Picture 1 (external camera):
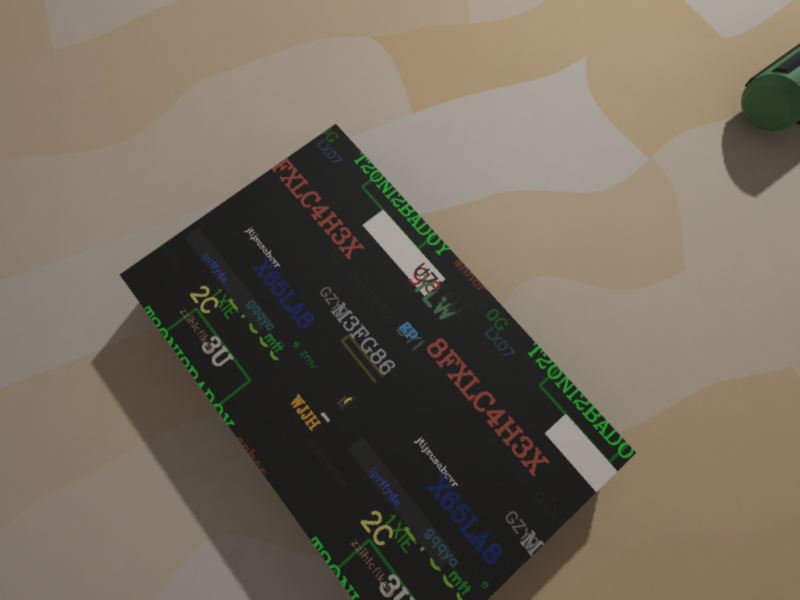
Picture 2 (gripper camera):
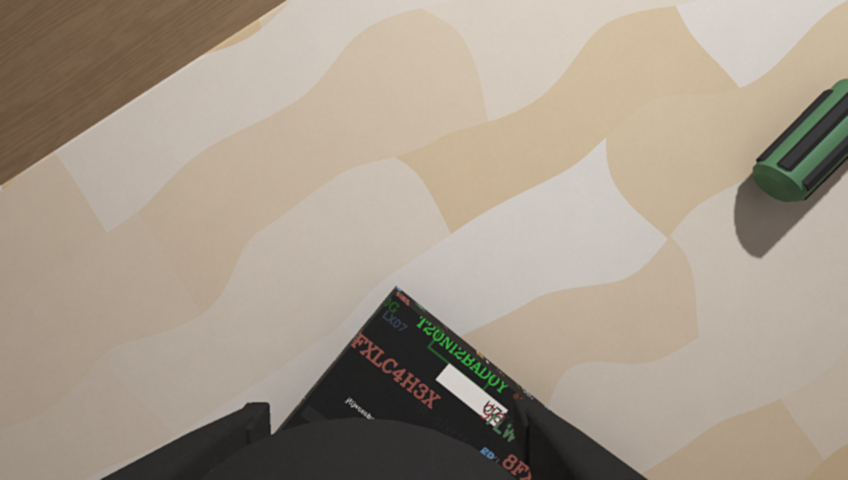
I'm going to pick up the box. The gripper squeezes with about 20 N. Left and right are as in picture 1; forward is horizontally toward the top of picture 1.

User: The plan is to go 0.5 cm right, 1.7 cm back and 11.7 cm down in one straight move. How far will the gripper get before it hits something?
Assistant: About 9.6 cm
